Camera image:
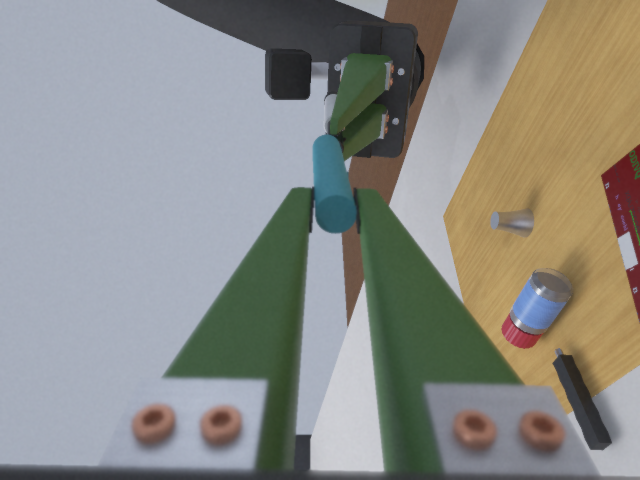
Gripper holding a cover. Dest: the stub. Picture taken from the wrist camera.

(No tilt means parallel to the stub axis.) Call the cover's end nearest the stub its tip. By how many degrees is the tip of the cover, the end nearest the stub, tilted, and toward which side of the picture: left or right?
2° to the left
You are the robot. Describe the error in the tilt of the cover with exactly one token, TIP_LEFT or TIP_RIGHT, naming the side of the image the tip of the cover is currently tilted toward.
TIP_LEFT
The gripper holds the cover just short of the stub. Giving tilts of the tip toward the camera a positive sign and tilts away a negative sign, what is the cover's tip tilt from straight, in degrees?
-2°
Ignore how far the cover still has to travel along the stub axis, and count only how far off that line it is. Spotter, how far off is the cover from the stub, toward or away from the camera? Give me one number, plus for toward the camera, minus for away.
+1 mm
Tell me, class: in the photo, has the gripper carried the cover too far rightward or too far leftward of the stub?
It has carried it too far leftward.
